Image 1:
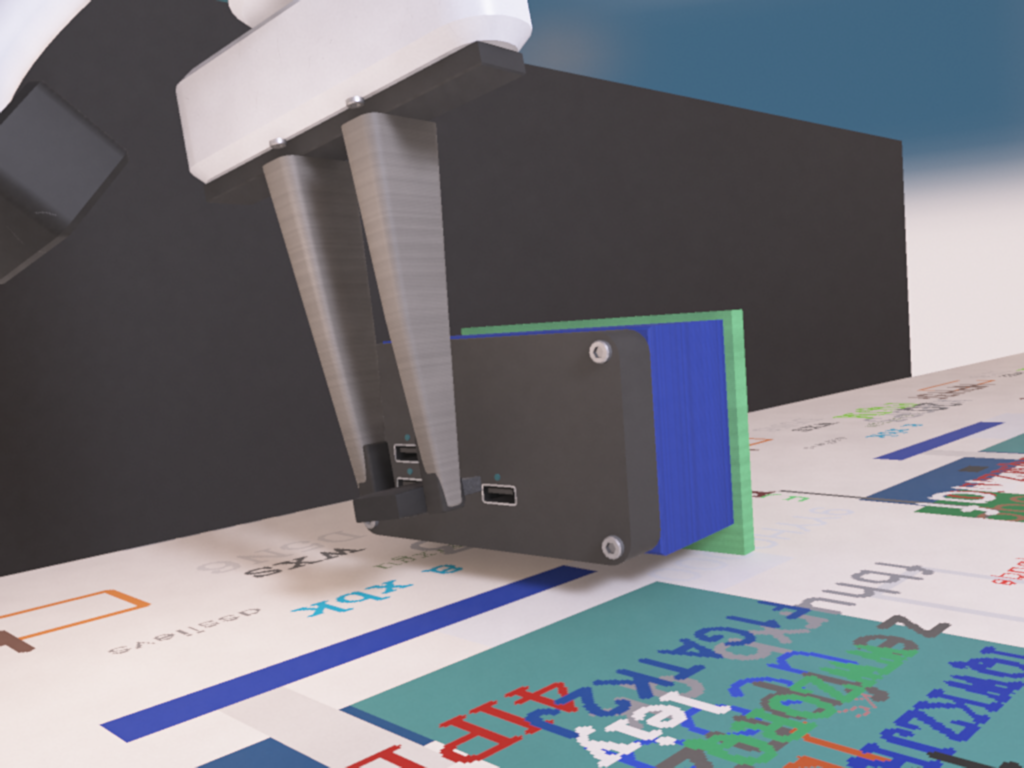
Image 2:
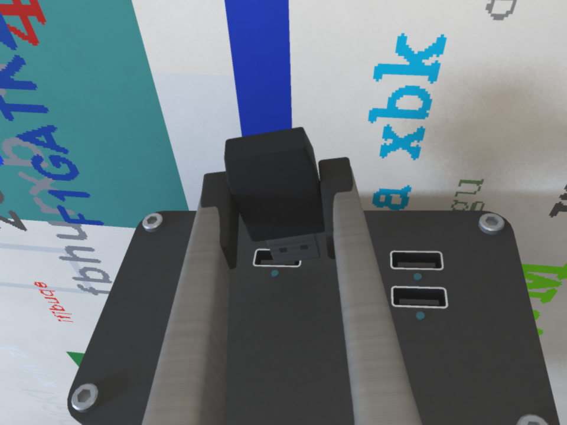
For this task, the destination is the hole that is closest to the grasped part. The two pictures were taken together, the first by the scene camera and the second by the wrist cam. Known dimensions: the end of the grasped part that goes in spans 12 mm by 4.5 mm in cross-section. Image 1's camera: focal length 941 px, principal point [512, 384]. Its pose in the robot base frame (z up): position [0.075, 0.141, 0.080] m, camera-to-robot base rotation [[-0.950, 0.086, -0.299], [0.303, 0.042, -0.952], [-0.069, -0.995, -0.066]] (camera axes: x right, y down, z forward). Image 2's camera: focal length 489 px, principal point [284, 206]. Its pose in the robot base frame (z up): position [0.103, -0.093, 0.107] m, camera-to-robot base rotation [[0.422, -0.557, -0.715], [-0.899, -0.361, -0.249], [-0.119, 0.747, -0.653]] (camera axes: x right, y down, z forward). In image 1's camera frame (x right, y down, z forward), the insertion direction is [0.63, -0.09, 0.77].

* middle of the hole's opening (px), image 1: [499, 494]
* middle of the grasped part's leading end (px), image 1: [466, 485]
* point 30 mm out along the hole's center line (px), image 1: [430, 514]
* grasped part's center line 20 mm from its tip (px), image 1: [422, 496]
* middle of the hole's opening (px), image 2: [277, 257]
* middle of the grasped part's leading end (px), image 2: [297, 254]
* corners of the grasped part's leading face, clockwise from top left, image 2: [274, 250], [319, 244], [320, 258], [274, 264]
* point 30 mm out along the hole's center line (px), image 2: [258, 182]
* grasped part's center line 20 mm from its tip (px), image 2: [282, 204]
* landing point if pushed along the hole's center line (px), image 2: [300, 269]
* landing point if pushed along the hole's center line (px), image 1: [481, 481]

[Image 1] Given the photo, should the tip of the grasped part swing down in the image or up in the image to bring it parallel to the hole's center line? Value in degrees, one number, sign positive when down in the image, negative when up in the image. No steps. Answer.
0

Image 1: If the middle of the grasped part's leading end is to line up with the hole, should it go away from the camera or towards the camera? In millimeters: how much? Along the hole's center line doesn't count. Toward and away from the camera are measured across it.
6 mm towards

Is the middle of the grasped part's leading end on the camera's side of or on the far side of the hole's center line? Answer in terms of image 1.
far side

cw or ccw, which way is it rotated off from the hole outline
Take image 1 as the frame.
ccw

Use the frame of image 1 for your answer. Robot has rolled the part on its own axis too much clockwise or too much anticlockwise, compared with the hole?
anticlockwise

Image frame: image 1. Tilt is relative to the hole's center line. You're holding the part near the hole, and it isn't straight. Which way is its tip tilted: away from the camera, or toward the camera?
away

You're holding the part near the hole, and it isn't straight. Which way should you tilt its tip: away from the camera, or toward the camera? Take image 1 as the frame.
toward

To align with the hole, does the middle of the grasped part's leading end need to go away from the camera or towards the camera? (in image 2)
away

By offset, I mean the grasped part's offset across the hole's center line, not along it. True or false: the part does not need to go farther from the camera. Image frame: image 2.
False
